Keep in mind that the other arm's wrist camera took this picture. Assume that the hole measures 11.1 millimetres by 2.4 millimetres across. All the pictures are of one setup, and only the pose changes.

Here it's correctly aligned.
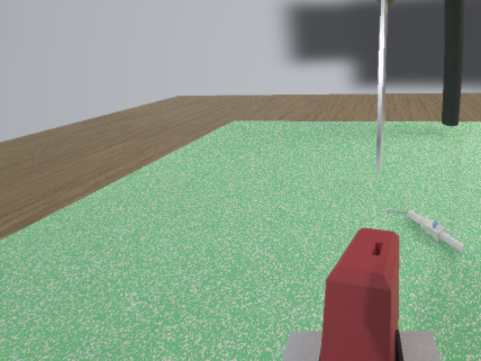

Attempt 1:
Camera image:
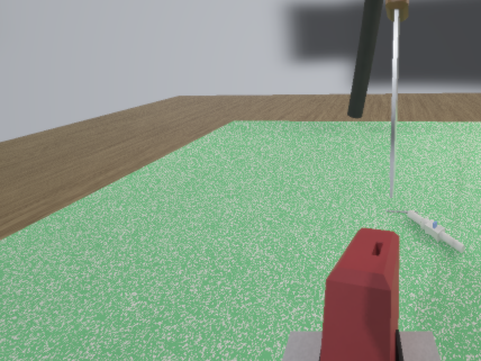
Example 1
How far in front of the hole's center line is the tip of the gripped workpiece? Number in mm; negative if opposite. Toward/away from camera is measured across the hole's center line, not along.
-3
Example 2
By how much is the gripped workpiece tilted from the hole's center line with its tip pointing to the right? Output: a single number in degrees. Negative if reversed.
-1
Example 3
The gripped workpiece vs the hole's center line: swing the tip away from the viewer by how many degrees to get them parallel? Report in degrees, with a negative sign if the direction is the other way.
-2
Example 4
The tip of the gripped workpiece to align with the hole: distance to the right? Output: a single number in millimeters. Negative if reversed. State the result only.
-5
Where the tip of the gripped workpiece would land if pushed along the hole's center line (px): [391, 245]

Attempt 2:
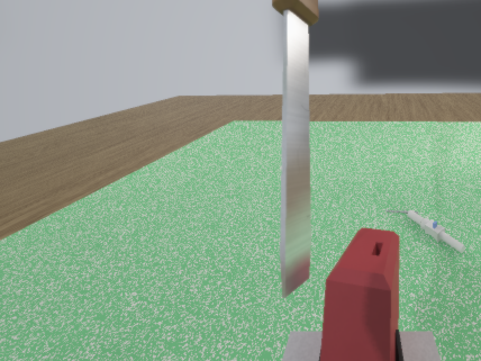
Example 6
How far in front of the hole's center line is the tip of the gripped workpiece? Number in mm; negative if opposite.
27
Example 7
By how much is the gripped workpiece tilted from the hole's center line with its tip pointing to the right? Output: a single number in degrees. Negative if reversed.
7
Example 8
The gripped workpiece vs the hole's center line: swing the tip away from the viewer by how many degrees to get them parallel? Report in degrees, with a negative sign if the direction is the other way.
3
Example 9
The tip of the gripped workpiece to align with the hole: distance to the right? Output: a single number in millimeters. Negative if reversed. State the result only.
22
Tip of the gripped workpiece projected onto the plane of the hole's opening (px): [296, 293]

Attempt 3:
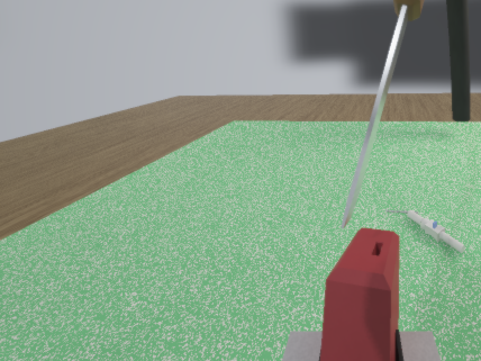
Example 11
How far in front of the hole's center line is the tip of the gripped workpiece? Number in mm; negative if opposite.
10
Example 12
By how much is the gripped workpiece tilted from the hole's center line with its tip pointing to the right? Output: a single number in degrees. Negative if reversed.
-14
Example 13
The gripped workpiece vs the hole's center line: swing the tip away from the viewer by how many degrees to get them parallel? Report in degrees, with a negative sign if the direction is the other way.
-6
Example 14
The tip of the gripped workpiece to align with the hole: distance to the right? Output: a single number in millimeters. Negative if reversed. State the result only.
10
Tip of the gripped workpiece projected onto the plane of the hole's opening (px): [344, 260]

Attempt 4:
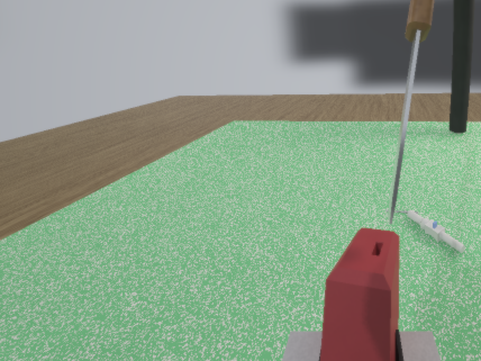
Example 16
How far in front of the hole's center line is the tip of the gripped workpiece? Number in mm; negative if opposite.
1
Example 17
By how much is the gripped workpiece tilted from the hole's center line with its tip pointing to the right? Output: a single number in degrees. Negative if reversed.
-8
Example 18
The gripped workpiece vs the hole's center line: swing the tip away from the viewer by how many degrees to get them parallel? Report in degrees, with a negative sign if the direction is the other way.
3
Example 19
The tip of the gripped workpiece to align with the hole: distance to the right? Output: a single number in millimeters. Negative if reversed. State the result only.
-4
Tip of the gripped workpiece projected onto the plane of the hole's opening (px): [389, 250]

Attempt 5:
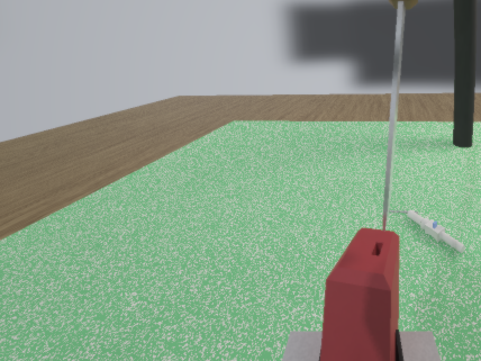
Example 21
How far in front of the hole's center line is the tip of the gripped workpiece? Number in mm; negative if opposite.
3
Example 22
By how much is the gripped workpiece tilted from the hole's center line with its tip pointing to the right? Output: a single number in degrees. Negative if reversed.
-2
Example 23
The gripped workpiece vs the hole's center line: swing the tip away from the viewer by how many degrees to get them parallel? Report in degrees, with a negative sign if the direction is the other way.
-19
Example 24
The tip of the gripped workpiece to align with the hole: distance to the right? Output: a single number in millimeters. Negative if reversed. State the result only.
-3
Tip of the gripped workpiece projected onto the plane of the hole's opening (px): [385, 252]

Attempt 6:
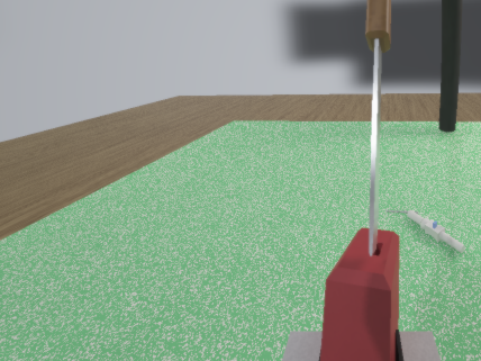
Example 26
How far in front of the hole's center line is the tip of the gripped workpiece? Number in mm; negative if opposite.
12
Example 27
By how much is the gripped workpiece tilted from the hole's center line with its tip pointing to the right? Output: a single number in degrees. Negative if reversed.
1
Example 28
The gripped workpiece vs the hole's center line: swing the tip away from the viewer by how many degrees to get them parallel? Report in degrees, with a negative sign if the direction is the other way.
9
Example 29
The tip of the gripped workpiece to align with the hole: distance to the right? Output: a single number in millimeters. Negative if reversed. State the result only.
1
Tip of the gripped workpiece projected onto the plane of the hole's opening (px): [372, 263]

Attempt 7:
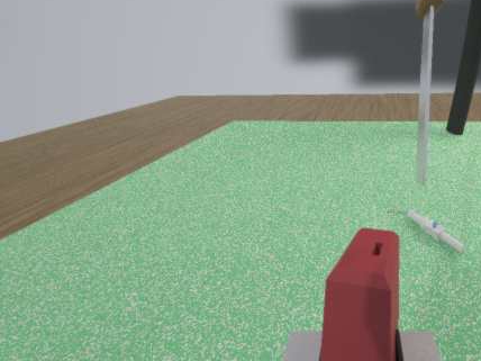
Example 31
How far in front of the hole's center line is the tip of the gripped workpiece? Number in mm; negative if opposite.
-6
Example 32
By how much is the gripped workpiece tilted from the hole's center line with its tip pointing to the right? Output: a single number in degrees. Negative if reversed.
-3
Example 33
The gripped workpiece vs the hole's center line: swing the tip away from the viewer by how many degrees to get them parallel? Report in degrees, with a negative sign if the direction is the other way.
0
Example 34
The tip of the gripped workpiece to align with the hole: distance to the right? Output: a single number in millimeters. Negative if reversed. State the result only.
-15
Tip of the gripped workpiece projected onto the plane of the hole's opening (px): [420, 245]
